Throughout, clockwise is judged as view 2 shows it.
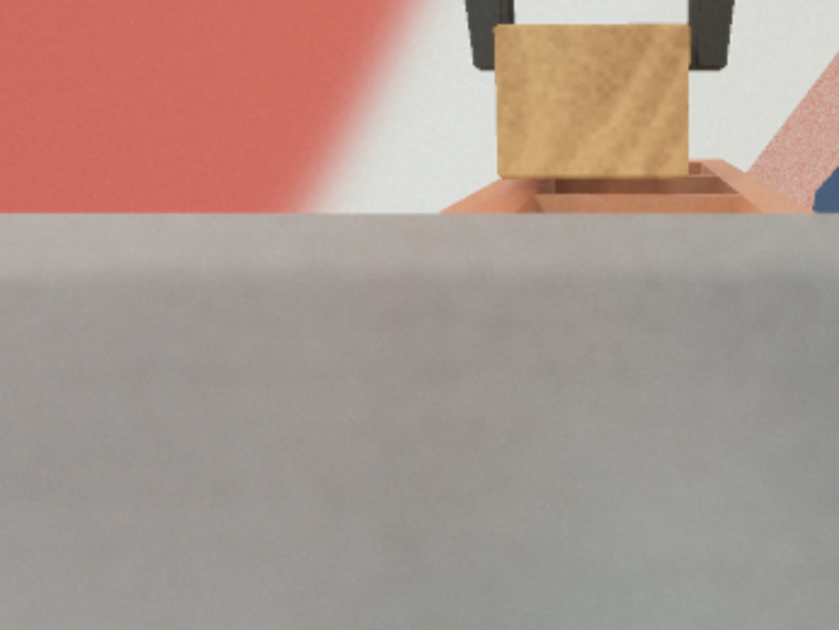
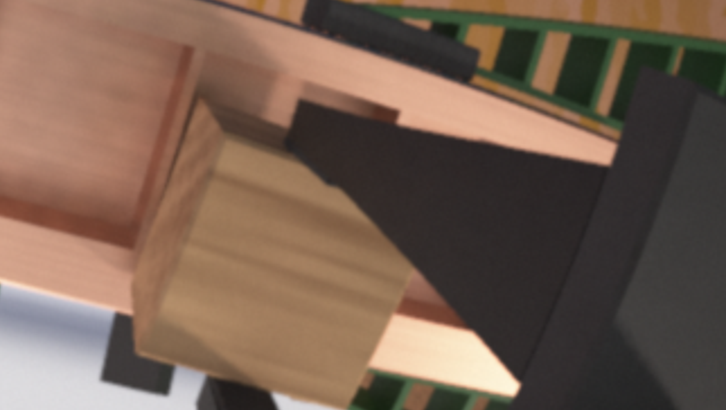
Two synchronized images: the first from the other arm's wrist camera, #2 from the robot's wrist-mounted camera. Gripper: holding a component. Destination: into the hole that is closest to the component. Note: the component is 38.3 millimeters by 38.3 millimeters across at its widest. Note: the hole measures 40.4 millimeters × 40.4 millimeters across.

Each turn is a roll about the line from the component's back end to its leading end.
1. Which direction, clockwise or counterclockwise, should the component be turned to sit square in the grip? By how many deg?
Counterclockwise, 4.0°
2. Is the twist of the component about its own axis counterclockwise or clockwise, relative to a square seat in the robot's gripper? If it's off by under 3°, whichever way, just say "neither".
Clockwise
